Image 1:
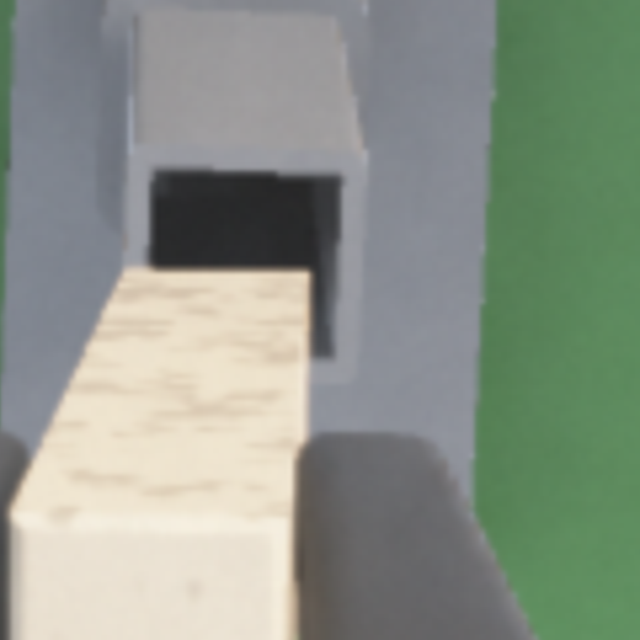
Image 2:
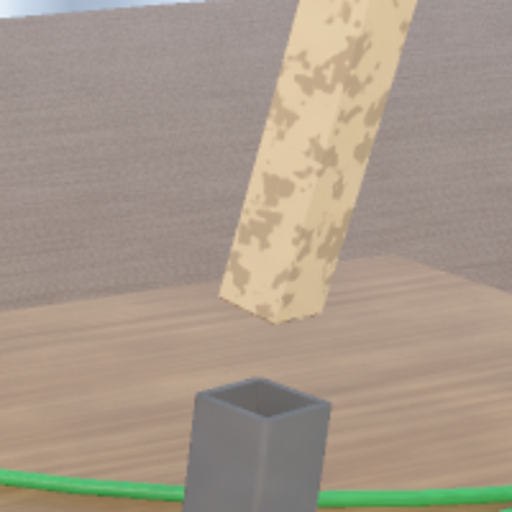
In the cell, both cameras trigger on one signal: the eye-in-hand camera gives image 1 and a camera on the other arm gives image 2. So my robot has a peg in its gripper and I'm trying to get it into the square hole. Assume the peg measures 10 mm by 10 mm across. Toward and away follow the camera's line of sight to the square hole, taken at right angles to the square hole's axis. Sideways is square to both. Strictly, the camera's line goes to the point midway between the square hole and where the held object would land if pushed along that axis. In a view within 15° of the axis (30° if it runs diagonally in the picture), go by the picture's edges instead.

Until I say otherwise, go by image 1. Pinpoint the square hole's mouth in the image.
(243, 264)
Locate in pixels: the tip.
(216, 362)
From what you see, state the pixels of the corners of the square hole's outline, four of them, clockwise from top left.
(151, 166), (343, 174), (334, 361), (143, 353)
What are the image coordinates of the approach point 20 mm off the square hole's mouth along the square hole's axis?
(249, 357)
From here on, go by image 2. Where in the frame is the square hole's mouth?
(263, 398)
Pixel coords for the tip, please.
(268, 307)
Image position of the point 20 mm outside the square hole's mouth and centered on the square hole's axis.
(280, 263)
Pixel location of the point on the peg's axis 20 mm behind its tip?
(307, 173)
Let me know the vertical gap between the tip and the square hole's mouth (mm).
12.7
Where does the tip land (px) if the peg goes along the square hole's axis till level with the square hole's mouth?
(258, 391)
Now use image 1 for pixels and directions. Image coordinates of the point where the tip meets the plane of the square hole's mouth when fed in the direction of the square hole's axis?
(213, 303)
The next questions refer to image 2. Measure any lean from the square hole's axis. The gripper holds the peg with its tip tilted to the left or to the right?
The tip is tilted to the left.
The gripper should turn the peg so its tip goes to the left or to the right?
So the tip goes to the right.
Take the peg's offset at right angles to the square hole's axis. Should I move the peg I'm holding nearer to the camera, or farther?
I should move it nearer.
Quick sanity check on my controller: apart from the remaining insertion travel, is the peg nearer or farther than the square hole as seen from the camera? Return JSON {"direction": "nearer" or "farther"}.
{"direction": "farther"}
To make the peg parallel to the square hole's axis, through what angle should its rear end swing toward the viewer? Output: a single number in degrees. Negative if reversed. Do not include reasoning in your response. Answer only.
-3
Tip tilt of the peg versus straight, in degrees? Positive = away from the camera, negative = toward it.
+3°
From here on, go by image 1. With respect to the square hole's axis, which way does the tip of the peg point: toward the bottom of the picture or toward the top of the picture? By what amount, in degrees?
8 degrees down
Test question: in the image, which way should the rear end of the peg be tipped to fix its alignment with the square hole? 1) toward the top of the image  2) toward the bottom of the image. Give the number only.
2
